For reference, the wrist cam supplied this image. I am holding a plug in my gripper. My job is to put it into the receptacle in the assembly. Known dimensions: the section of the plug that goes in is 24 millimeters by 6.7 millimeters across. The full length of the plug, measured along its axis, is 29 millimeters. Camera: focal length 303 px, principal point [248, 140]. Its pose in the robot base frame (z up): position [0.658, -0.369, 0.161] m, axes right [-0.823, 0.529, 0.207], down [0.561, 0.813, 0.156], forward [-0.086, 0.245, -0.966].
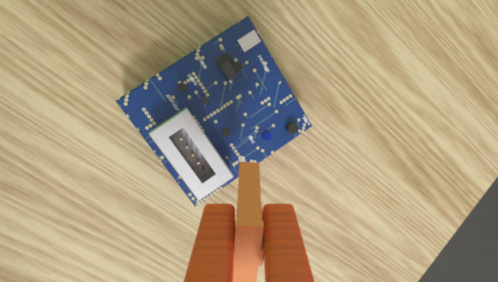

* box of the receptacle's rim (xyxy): [168, 127, 216, 183]
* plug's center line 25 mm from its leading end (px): [246, 244]
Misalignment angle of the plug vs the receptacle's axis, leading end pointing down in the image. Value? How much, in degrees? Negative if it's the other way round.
-22
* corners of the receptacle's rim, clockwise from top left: [168, 137], [183, 127], [216, 174], [202, 183]
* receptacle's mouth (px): [192, 156]
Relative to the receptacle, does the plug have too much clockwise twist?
Yes.
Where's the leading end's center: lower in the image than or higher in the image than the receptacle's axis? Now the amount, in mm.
lower, 7.9 mm
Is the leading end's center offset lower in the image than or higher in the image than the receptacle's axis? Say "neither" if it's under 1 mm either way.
lower
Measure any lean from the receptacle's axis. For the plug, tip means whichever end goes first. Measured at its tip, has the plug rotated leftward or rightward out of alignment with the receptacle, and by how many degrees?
Rightward, 11°
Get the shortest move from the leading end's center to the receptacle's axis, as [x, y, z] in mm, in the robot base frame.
[11.3, -16.6, 0.0]
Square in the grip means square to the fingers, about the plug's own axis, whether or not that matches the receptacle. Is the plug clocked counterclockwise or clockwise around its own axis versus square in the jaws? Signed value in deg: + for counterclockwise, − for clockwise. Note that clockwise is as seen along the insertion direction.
-4
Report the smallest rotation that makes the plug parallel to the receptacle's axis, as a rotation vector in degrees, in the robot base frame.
[13, -22, 0]
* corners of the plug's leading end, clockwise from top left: [239, 161], [259, 162], [254, 213], [236, 212]
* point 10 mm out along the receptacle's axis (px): [193, 161]
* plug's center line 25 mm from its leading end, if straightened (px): [265, 215]
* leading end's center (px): [247, 188]
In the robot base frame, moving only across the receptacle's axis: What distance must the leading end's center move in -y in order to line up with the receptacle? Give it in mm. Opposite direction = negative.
16.6
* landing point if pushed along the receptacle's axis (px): [236, 171]
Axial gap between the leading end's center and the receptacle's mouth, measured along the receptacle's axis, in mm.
Can't tell exactly from nearly end-on: probably 12 to 26 mm. A side view would settle it.
